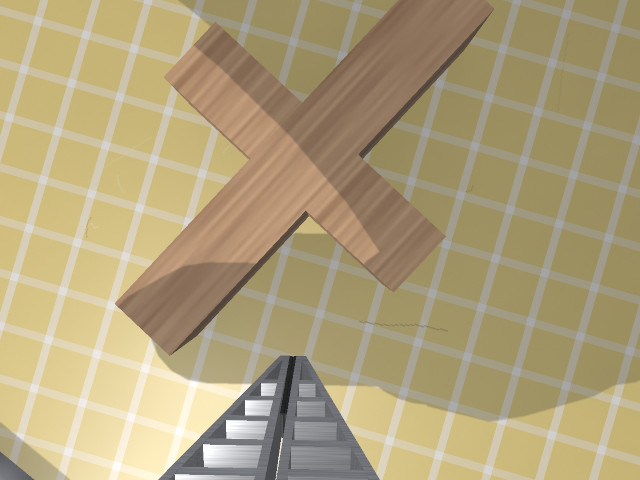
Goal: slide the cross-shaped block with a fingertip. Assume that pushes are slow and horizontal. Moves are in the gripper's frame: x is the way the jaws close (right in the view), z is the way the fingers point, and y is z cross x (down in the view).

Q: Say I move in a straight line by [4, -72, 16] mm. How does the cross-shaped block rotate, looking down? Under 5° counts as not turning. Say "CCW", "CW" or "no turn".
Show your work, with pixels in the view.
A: The push goes from [293, 365] to [307, 152].
In the view, it goes mostly up.
The center of mass is at [306, 164].
The push's line passes through the center of mass.
Pushing up, through the center of mass, slides it with almost no turn.
Answer: no turn

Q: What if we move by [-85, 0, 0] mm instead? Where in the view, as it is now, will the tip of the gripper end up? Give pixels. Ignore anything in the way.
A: [48, 361]

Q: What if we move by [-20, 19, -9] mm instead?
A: [231, 431]
